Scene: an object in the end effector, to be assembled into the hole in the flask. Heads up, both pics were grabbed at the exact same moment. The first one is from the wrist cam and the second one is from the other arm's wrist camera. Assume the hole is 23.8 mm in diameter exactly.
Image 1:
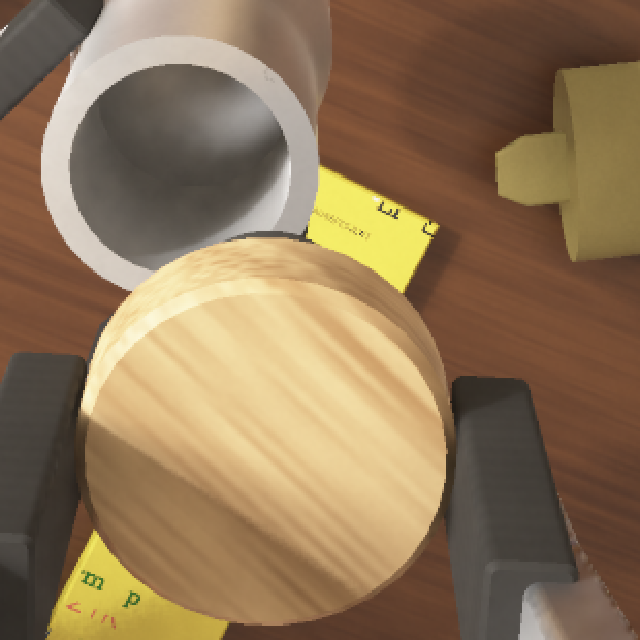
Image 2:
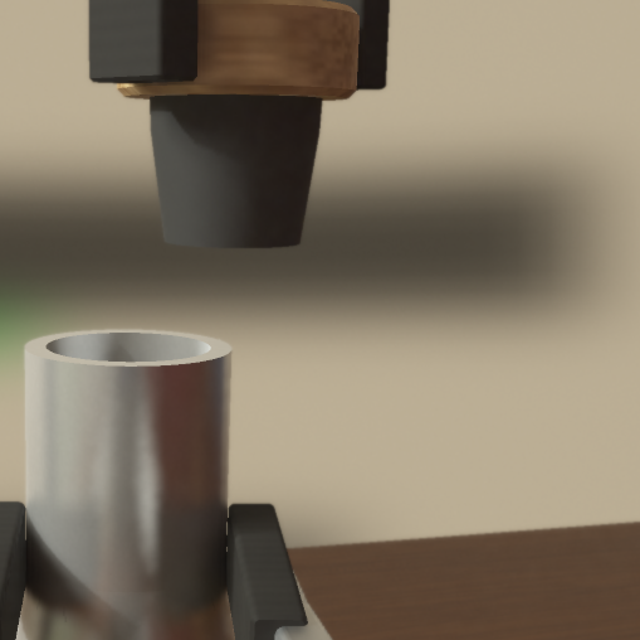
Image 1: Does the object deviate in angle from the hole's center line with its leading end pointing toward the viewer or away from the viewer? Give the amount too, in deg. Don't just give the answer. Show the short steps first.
Leading end at (268, 319)
30 mm back along its center line: (265, 453)
If it were straight, that would be at (265, 453)
The difference has a component of 0.0 px toward the viewer
At about 10.58 px/mm, that's 0.0 / 10.58 = 0.0 mm
Its back end leans asin(0.0 / 30) = 0° that way
Answer: 0 degrees
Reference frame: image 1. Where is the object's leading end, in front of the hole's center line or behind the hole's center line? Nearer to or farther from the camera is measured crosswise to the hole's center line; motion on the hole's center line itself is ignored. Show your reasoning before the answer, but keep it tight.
Image 1: leading end at (268, 319), hole at (180, 171)
Image 2: leading end at (231, 242), hole at (128, 346)
Let g be the gap along the axis, d the offset away from image 1's camera, and s the offset to the right in image 1
s ≈ 10.7 mm
In image 1 it looks 13.2 mm out along the axis: 0.31 g + 0.95 d - 0.08 s = 13.2
In image 2 it looks 14.9 mm out along the axis: 0.98 g - 0.14 d + 0.11 s = 14.9
Solving: g = 15.4 mm, d = 9.8 mm
Answer: Behind
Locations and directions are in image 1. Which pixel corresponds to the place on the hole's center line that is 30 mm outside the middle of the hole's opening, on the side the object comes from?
(161, 271)
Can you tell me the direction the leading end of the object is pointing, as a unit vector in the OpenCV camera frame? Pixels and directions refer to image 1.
[0.02, -0.29, 0.96]
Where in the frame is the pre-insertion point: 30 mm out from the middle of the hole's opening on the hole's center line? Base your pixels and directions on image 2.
(130, 134)
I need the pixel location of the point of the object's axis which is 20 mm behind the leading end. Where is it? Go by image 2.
(235, 96)
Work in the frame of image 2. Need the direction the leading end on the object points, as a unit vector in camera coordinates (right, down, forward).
[-0.01, 0.98, 0.19]
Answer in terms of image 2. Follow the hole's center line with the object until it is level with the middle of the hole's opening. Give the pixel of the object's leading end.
(229, 348)
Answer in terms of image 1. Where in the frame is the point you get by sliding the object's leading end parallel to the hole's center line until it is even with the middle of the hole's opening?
(270, 266)
